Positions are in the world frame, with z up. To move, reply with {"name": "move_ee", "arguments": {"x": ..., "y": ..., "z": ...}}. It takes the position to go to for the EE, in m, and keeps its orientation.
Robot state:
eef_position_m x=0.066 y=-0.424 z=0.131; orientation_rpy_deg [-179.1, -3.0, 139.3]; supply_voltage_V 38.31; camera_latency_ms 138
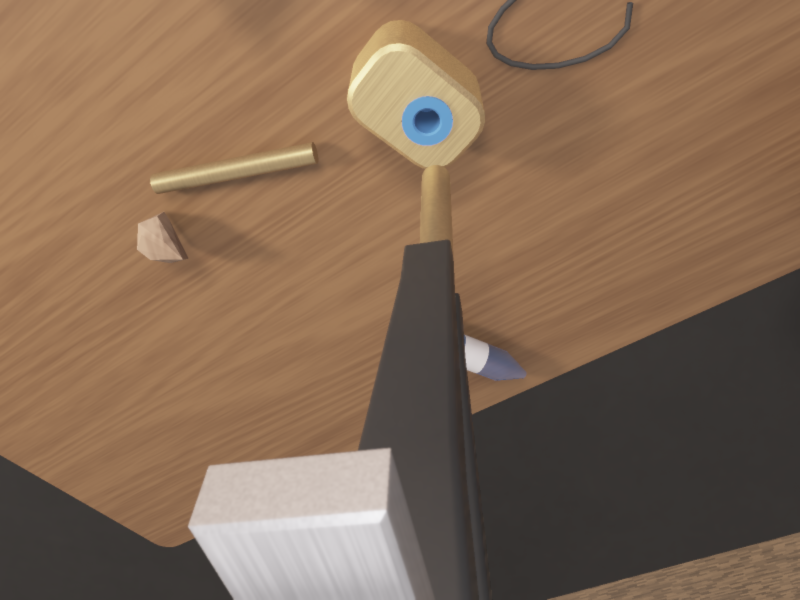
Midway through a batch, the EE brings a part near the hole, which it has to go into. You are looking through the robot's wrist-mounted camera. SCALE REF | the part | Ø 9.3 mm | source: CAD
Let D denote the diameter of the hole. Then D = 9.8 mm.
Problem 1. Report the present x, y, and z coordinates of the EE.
x=0.066 y=-0.424 z=0.131
